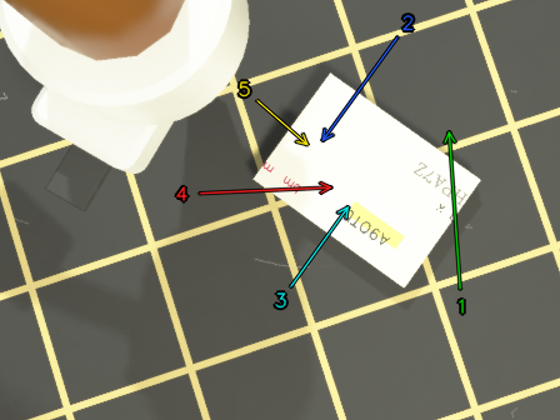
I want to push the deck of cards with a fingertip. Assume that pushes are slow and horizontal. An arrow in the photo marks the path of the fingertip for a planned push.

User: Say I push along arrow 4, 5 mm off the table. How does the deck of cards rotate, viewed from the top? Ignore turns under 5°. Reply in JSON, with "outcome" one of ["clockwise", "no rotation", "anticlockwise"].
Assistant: {"outcome": "clockwise"}
